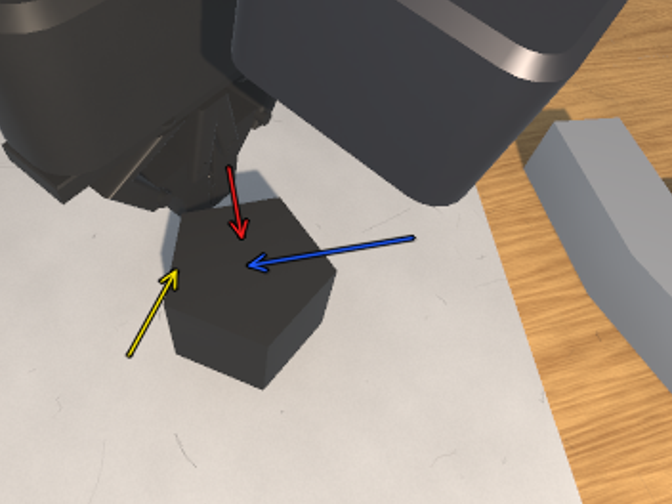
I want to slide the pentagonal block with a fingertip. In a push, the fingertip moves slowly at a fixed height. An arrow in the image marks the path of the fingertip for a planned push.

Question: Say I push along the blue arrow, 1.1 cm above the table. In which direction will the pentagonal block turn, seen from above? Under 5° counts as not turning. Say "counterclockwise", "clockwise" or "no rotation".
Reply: counterclockwise
